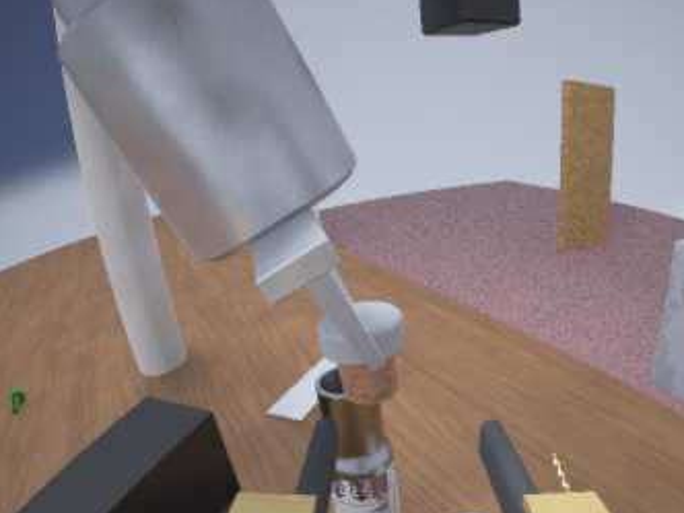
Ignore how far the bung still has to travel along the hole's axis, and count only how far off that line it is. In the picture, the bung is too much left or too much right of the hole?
Too much right
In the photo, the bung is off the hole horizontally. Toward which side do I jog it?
The left side
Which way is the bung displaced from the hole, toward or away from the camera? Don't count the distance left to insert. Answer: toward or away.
toward
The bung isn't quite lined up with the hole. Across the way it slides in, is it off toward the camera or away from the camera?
toward
